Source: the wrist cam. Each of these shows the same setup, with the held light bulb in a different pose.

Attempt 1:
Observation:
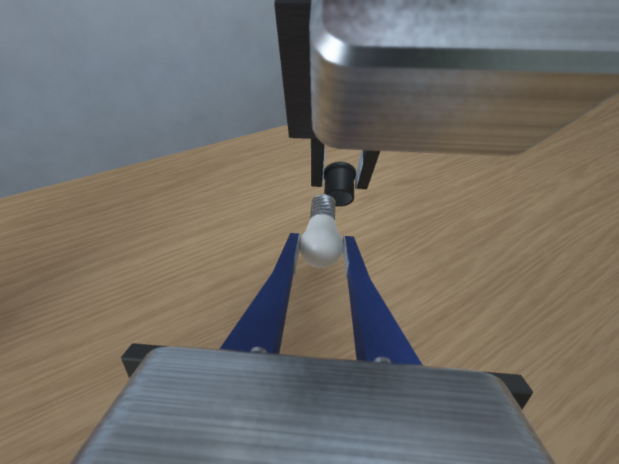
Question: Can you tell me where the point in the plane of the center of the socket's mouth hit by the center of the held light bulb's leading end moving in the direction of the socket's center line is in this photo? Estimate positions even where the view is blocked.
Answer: (323, 197)

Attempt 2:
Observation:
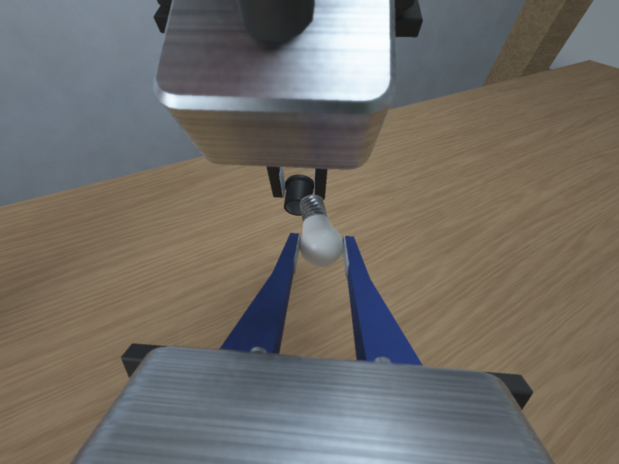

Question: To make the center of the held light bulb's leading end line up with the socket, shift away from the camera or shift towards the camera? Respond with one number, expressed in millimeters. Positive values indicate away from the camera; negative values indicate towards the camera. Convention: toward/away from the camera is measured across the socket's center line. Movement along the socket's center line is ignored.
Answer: 14.6

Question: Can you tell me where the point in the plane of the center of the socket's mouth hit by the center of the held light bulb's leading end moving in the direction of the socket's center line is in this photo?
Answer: (311, 197)

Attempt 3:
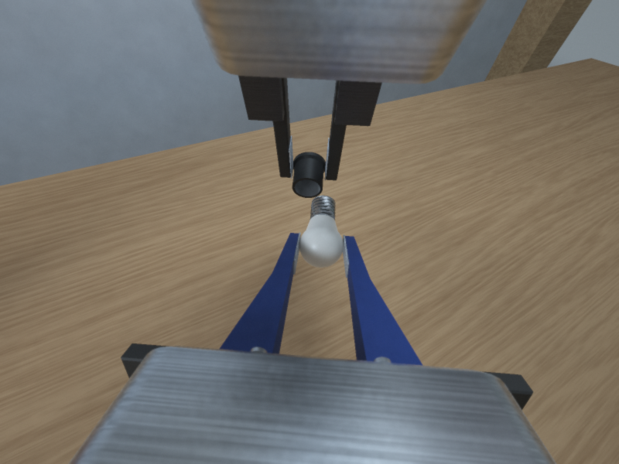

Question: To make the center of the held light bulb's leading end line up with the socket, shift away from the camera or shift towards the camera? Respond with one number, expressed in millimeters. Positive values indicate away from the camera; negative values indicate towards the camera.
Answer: -8.0

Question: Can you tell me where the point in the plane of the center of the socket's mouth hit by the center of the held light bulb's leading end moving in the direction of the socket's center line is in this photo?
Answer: (323, 196)

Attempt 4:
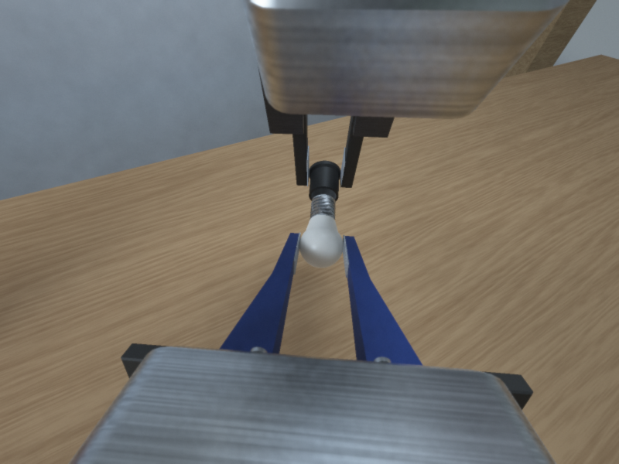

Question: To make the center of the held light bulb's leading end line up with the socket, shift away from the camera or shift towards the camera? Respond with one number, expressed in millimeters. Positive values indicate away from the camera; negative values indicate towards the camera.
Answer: 0.0

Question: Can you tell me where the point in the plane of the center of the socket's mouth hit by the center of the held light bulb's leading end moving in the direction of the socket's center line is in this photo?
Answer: (323, 196)

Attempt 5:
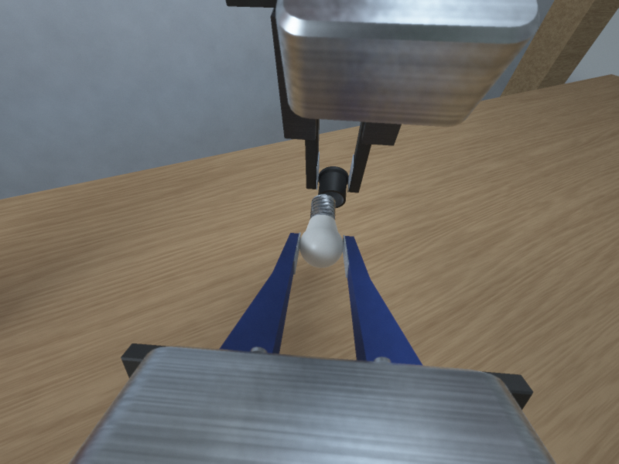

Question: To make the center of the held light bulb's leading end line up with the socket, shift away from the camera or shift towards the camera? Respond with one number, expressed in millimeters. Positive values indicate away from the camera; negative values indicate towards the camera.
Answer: 8.7

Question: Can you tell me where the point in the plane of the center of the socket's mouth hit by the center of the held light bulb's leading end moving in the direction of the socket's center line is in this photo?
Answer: (324, 191)

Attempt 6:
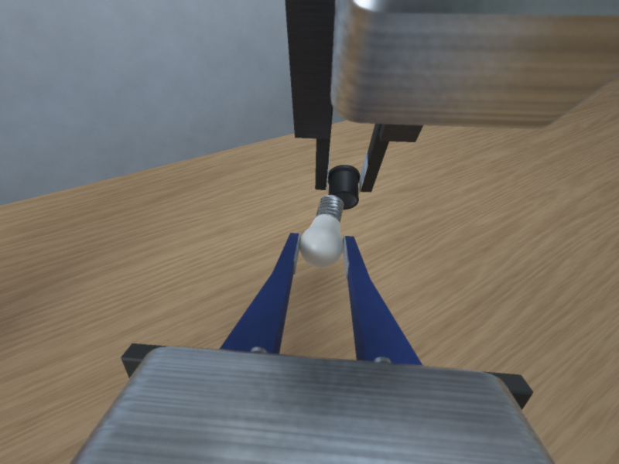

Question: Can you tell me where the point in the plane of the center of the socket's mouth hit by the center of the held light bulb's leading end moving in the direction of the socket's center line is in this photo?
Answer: (332, 200)

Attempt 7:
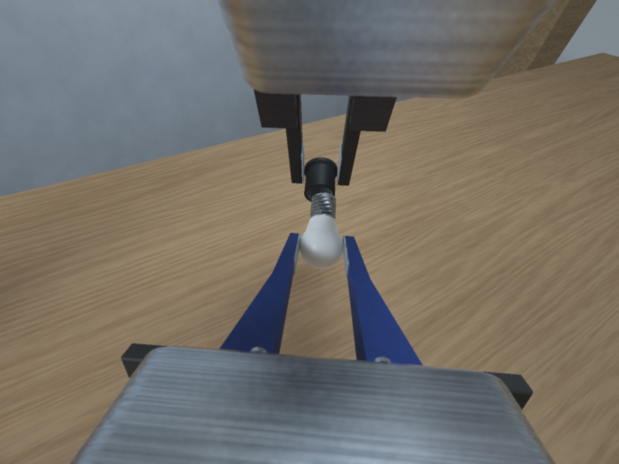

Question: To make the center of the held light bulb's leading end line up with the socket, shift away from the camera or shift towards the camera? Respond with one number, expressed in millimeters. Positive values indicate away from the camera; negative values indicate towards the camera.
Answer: -3.1

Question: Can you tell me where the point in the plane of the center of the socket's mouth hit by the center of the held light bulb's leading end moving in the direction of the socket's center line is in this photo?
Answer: (323, 197)

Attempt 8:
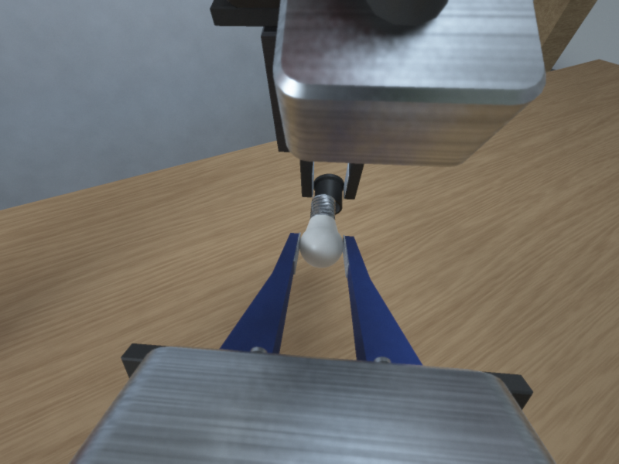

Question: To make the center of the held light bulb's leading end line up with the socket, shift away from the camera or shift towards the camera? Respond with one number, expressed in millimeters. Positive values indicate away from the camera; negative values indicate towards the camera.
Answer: 11.1

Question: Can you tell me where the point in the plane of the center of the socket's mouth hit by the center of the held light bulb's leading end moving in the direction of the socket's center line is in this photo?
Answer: (323, 198)
